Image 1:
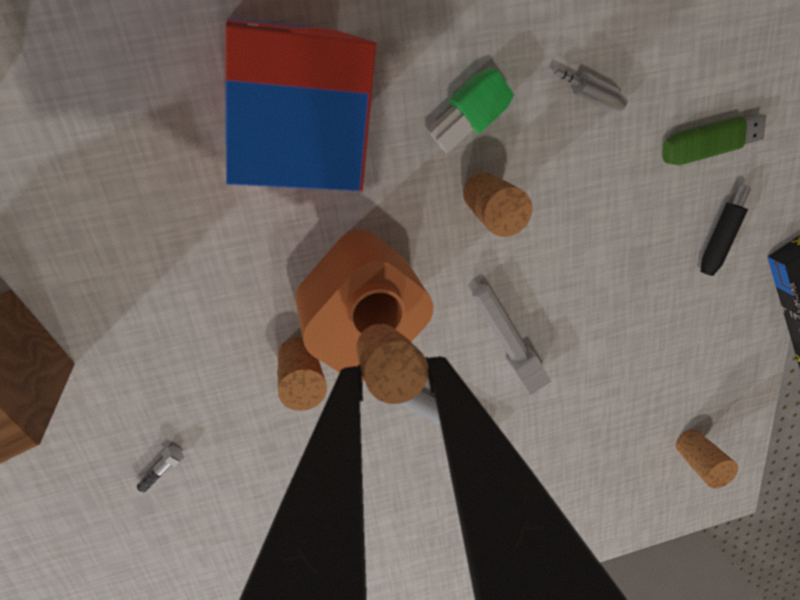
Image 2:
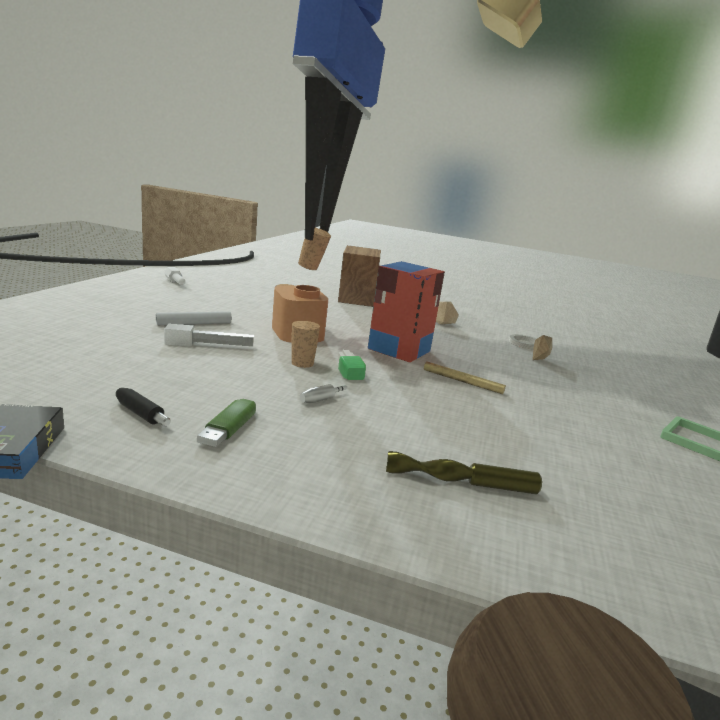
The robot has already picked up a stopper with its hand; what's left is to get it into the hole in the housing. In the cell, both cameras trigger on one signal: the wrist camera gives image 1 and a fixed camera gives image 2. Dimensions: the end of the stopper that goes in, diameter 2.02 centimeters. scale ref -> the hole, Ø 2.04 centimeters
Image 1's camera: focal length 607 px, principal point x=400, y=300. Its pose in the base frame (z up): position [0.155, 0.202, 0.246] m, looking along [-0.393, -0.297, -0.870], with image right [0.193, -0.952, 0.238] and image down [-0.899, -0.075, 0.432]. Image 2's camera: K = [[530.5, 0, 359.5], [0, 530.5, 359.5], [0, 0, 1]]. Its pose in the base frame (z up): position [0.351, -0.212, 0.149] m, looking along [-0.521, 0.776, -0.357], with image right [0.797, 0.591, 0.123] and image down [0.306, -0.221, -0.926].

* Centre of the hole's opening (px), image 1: x=377, y=315
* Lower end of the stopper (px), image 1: x=379, y=346
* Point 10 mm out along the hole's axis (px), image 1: x=383, y=327
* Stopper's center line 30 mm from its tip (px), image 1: x=395, y=371
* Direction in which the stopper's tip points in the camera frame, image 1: [-0.21, -0.20, 0.96]
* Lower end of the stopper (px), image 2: x=307, y=266
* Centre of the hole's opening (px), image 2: x=307, y=288
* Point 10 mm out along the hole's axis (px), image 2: x=308, y=276
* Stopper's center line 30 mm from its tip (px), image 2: x=318, y=234
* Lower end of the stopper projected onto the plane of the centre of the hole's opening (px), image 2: x=305, y=286
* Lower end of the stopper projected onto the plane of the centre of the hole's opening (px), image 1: x=370, y=323
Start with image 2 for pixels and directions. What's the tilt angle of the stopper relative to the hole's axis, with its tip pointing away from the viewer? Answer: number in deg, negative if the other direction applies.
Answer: 6
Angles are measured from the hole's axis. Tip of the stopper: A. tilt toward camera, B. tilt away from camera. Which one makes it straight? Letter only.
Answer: A
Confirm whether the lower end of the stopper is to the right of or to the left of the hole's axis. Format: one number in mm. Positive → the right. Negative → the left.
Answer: -1.4
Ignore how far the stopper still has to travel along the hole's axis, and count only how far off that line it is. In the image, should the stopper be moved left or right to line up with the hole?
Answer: Right
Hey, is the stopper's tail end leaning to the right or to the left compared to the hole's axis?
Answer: Right
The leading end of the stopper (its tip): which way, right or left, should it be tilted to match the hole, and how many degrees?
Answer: Right, 13°
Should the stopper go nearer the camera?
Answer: Yes
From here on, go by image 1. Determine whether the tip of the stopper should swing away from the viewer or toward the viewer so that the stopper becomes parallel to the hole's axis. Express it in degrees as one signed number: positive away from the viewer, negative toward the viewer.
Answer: -14
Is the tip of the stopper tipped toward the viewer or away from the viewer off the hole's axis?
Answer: Away
